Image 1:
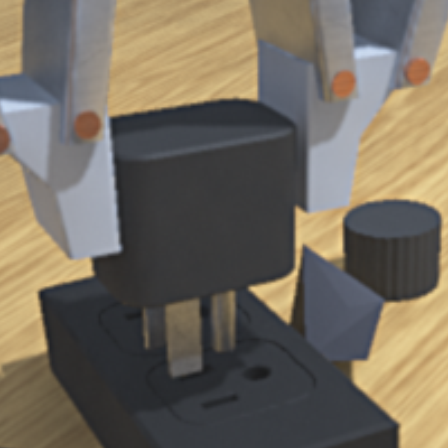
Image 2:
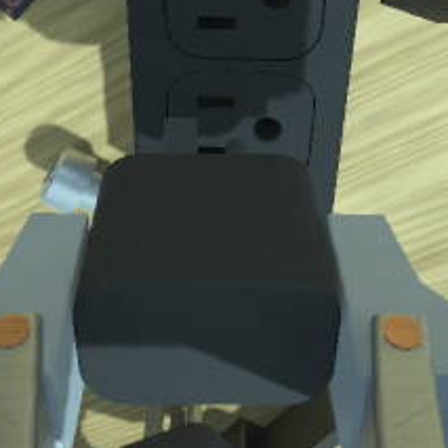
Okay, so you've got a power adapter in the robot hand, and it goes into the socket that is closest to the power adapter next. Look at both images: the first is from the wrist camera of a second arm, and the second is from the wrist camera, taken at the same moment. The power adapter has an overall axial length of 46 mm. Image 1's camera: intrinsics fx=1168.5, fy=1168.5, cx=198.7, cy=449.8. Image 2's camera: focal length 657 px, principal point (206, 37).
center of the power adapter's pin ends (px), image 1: (197, 354)
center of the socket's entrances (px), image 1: (230, 379)
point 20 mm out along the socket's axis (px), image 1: (223, 291)
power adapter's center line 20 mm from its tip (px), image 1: (193, 261)
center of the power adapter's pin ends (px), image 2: (207, 146)
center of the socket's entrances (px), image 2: (239, 129)
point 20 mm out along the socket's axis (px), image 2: (238, 193)
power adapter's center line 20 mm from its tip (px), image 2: (207, 216)
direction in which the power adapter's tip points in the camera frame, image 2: [0.00, -0.46, 0.89]
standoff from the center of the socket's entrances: 7.4 mm
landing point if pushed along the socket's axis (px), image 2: (208, 125)
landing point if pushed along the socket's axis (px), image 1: (199, 385)

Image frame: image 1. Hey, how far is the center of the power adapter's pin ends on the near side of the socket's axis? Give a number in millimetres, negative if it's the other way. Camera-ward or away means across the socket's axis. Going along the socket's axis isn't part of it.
1.6

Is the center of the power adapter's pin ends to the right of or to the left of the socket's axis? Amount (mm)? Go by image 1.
left, 6.3 mm

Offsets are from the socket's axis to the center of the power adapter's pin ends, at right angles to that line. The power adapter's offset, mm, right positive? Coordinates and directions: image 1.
-6.3 mm

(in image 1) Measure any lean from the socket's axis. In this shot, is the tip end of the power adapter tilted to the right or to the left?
It's tilted to the left.

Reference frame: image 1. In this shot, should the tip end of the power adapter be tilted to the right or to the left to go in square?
It should be tilted to the right.

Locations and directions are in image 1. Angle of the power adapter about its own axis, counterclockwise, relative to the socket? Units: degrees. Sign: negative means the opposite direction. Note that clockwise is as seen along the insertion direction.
0

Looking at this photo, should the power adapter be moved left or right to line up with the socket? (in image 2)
It should be moved right.

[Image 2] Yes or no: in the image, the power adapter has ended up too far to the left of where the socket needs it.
Yes
